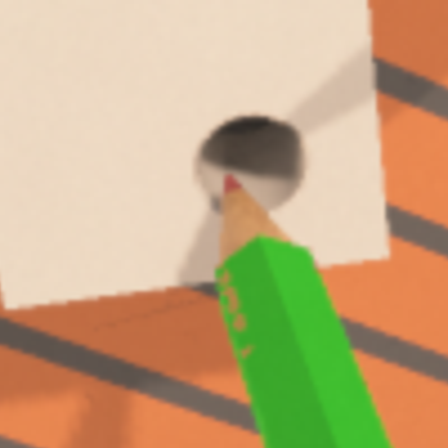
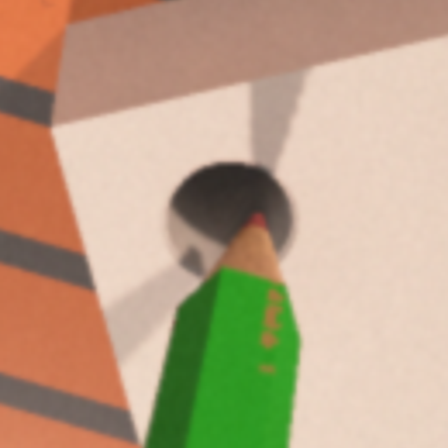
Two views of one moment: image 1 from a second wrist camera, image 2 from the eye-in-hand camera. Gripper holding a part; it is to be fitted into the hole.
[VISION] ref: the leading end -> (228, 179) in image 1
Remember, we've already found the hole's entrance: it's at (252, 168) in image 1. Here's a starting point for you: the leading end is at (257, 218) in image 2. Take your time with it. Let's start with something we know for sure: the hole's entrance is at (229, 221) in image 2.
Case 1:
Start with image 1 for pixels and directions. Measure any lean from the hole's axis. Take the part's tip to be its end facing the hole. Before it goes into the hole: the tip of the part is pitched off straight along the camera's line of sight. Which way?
Toward the lens
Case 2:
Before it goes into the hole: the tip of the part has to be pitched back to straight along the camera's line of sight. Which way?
Away from the lens
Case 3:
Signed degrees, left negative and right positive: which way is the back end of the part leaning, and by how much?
+5.5°
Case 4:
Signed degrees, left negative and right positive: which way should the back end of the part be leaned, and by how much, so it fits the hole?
-5.5°
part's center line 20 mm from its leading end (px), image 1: (264, 277)
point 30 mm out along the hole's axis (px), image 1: (278, 317)
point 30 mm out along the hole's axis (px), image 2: (236, 381)
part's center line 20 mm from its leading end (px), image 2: (240, 318)
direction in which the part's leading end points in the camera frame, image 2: [0.20, -0.43, 0.88]
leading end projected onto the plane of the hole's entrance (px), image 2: (257, 212)
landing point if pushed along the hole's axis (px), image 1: (227, 174)
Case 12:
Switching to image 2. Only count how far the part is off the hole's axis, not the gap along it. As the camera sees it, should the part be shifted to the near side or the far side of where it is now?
the far side
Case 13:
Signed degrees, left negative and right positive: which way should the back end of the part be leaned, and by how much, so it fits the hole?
+5.7°
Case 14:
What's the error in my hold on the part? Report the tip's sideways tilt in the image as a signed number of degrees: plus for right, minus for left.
5.7°
